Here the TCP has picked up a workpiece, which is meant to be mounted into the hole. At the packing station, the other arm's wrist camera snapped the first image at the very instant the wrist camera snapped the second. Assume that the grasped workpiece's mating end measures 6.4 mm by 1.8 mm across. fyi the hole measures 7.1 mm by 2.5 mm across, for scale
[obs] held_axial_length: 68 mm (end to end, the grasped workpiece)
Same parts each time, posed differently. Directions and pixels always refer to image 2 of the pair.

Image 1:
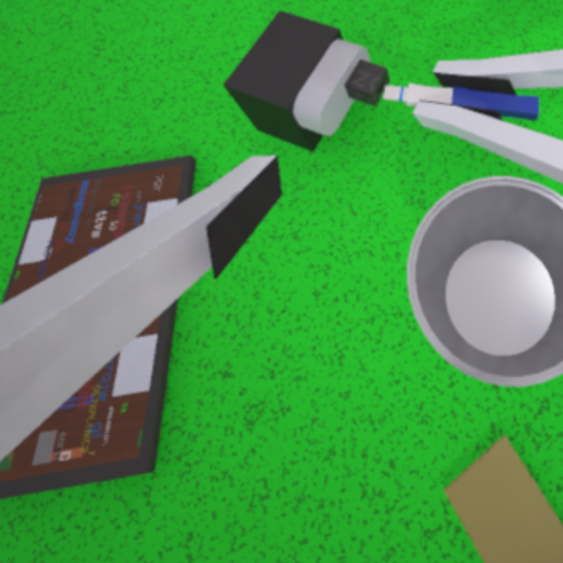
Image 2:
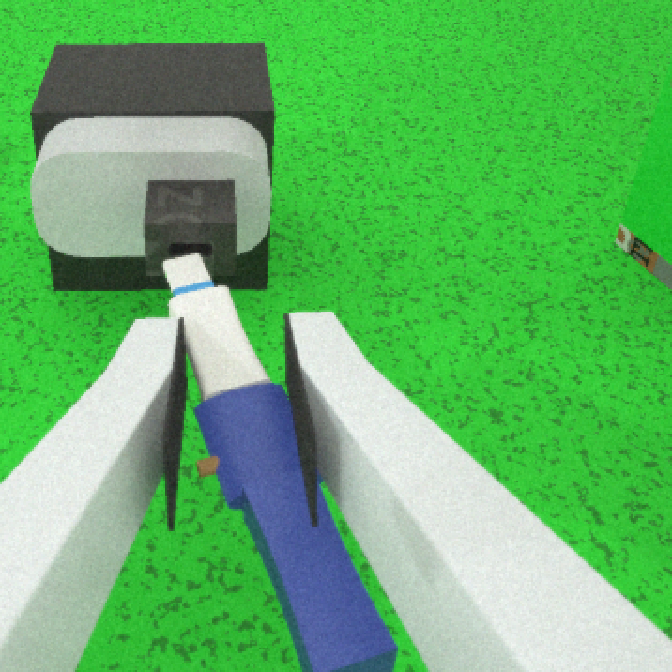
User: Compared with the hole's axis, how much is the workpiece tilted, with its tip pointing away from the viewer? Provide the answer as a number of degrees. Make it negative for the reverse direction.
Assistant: -4
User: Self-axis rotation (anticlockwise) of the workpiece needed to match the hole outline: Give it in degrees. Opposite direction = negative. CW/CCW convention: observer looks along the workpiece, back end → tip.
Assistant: -2
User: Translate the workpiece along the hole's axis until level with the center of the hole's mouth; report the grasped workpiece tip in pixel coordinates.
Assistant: (181, 252)

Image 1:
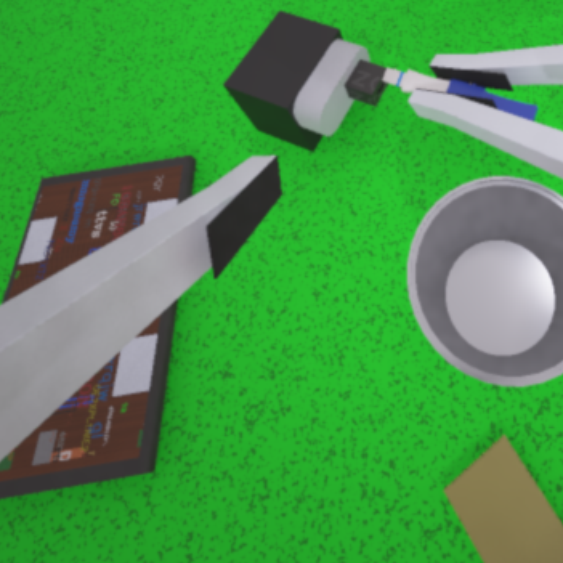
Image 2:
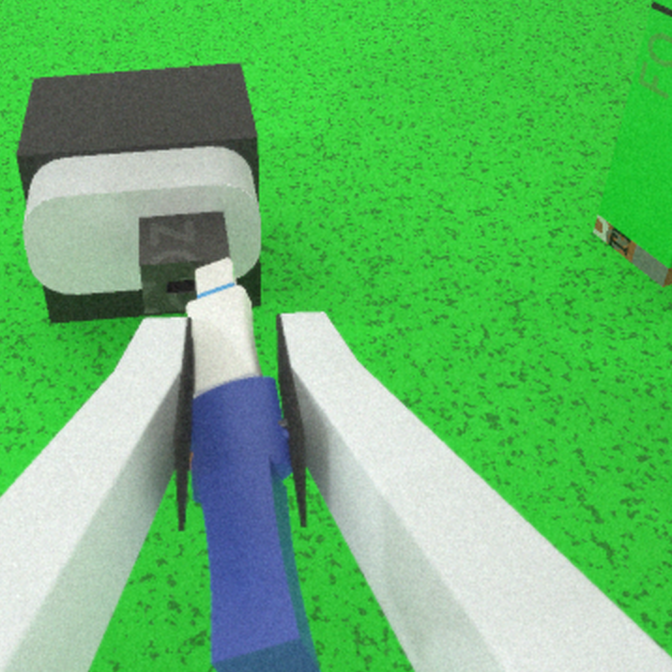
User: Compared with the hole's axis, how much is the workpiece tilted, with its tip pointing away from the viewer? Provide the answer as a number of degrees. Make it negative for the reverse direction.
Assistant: 3
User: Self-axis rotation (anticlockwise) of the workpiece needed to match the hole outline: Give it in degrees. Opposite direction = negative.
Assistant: -18
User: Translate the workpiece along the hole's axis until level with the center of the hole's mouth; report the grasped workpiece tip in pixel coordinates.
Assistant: (213, 266)

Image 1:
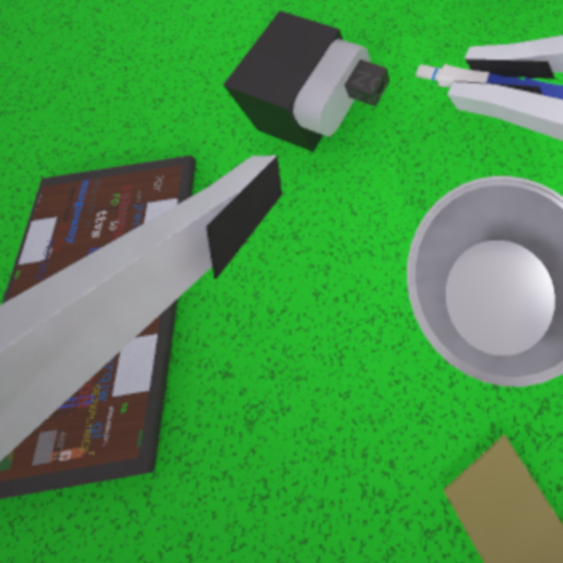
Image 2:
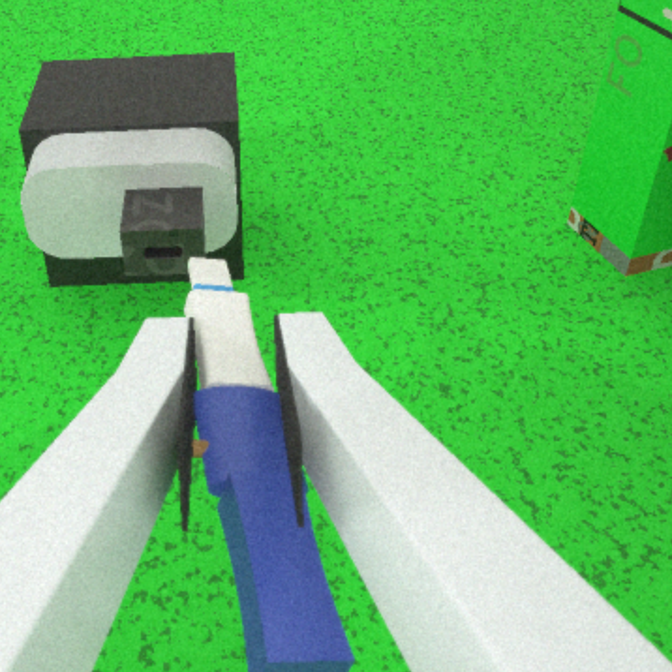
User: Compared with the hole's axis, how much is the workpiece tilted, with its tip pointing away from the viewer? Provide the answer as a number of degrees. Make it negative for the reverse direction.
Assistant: 1
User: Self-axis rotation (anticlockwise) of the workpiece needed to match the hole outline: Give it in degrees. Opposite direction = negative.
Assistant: 15
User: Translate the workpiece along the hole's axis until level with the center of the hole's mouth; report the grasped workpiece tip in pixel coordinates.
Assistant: (206, 209)
